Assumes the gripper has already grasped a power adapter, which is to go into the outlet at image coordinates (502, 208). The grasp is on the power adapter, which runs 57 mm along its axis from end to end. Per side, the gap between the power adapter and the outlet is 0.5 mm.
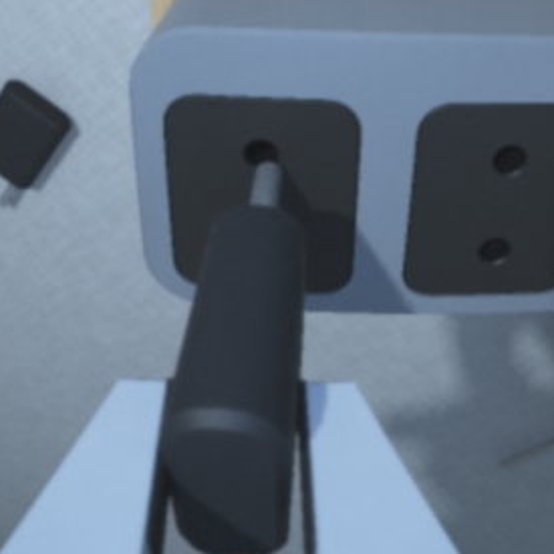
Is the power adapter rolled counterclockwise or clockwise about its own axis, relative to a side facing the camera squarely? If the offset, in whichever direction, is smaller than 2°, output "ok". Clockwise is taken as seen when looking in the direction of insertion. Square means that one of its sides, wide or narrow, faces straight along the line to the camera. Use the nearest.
counterclockwise
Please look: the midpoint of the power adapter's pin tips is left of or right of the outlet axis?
left
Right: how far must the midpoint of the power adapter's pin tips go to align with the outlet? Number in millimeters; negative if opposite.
+40.0
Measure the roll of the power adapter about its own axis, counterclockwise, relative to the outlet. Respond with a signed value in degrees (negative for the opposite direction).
0
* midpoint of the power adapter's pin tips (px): x=269, y=218
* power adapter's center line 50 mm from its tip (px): x=234, y=454
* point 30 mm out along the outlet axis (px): x=538, y=322
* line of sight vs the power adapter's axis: 36°
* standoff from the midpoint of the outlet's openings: 1.4 mm
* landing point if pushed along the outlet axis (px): x=270, y=213
